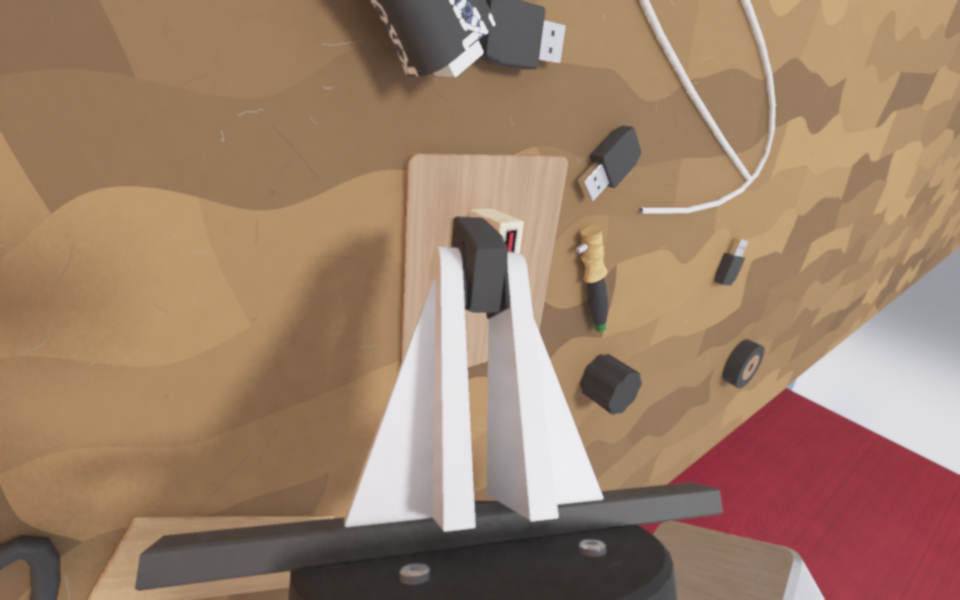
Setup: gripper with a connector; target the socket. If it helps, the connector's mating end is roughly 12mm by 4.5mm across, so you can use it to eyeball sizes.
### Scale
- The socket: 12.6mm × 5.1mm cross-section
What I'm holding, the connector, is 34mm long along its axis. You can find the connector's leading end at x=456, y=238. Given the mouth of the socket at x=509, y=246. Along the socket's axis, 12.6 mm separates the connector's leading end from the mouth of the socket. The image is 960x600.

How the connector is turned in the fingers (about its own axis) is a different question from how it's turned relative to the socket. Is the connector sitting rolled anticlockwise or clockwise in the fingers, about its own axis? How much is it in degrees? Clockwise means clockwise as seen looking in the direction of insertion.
3.4 degrees anticlockwise

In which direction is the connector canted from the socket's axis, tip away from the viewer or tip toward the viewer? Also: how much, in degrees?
19.1 degrees away

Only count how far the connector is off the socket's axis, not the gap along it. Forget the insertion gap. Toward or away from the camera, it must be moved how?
Away from the camera

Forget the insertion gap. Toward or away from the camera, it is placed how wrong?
Too much toward the camera

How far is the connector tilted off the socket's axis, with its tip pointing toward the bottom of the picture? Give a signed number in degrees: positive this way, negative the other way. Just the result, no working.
-7.8

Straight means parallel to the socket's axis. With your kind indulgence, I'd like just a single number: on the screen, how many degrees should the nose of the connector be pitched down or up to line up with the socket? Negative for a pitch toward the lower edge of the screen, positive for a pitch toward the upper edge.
-7.8°

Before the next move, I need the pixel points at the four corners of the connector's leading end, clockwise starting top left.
x=450, y=217, x=465, y=218, x=462, y=258, x=447, y=257

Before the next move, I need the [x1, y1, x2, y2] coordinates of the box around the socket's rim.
[502, 229, 517, 264]

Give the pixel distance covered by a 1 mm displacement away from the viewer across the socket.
2.0

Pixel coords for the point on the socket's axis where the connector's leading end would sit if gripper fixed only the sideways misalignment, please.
x=532, y=258

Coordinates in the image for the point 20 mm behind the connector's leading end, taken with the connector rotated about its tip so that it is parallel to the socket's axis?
x=497, y=261

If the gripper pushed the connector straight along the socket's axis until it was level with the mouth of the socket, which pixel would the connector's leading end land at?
x=434, y=226
